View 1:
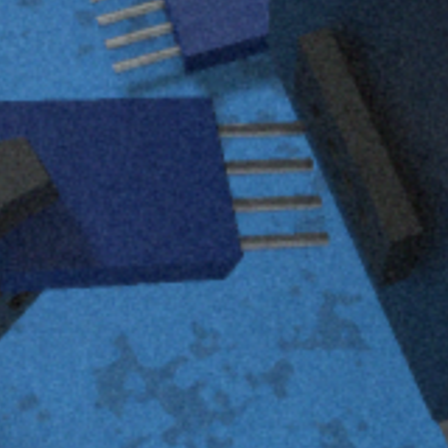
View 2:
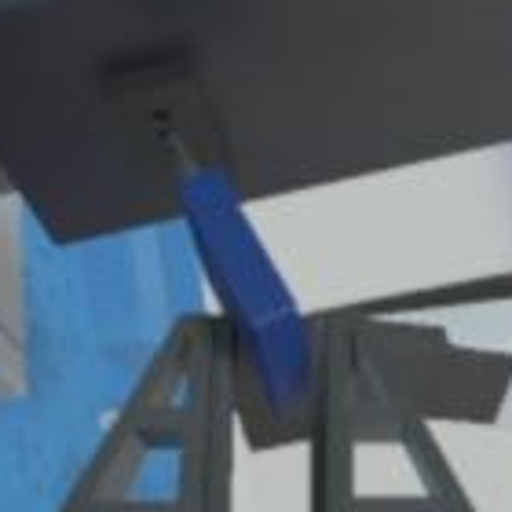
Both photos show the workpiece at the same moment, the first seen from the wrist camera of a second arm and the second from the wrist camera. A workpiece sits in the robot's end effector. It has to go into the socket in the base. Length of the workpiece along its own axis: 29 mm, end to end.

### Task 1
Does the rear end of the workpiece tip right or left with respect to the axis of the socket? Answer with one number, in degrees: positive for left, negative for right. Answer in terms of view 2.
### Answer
-14.9
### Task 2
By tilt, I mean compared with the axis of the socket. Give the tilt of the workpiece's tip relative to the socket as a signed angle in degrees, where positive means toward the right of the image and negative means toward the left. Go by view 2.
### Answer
-14.9°
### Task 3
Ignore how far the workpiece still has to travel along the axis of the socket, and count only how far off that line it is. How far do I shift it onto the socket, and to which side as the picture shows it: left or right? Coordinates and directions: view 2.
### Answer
1 mm to the left
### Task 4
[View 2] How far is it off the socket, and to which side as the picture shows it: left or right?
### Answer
1 mm to the right
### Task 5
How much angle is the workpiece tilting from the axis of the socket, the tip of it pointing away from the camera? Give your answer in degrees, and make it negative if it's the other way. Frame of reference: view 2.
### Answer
13.1
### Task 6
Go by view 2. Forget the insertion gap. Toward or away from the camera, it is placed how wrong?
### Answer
Too far away from the camera
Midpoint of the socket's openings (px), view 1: x=339, y=164
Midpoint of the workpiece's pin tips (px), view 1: x=314, y=183
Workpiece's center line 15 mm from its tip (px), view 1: x=151, y=190
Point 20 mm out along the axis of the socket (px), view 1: x=126, y=241
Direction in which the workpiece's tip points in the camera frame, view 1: [0.93, -0.10, 0.34]
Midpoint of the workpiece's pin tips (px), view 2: x=181, y=170
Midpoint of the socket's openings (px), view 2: x=172, y=144
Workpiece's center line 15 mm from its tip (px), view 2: x=231, y=262
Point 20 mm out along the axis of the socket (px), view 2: x=191, y=307
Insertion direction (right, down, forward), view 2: [-0.18, -0.77, 0.61]
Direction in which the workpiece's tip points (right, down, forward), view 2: [-0.43, -0.56, 0.71]
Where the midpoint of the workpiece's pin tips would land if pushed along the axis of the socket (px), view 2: x=178, y=149
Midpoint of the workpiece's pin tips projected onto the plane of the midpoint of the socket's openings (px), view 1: x=344, y=172
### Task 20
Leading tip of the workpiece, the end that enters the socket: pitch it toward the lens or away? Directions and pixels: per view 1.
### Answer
Toward the lens
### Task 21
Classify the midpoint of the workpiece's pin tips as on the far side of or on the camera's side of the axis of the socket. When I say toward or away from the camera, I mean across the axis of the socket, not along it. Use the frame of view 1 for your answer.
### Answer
Camera's side
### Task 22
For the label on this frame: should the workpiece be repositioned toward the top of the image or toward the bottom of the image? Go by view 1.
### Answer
Top
